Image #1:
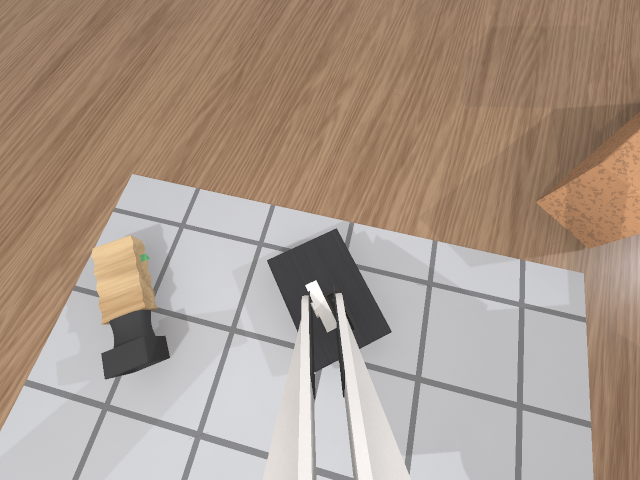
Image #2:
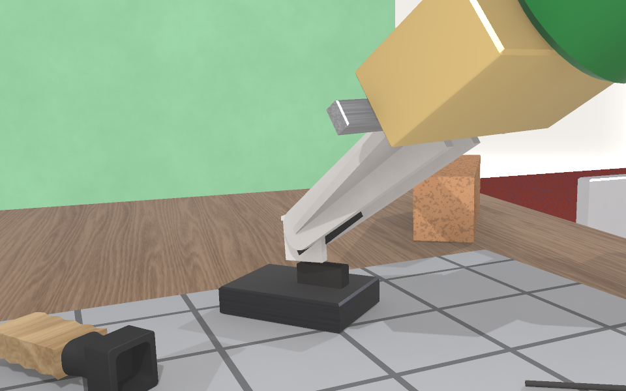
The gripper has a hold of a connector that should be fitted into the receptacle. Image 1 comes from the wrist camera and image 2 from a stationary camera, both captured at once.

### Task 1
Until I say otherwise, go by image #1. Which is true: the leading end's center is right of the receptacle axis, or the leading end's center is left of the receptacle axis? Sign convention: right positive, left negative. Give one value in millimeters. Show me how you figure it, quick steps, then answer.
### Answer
Leading end at (322, 310), receptacle at (340, 312)
Gap along the axis ≈ 3.1 mm
Pushed straight in, it lands at (322, 310)
Its miss has a component of 17.5 px left
Scale that way ≈ 2.07 px/mm
Offset = 17.5 / 2.07 = 8.5 mm
=> -8.5
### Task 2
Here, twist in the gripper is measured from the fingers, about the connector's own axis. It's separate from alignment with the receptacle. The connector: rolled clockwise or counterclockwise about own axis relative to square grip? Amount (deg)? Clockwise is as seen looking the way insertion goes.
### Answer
counterclockwise, 22 deg
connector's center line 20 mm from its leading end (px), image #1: (321, 305)
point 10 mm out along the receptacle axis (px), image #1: (341, 311)
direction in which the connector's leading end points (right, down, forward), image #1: [0.04, 0.34, 0.94]
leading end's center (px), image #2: (306, 260)
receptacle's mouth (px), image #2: (322, 264)
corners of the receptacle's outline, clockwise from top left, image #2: (301, 263), (306, 260), (344, 264), (339, 267)
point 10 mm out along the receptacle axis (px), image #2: (321, 243)
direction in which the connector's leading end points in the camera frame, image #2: [0.07, 0.99, 0.15]
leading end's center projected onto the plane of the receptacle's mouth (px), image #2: (306, 267)
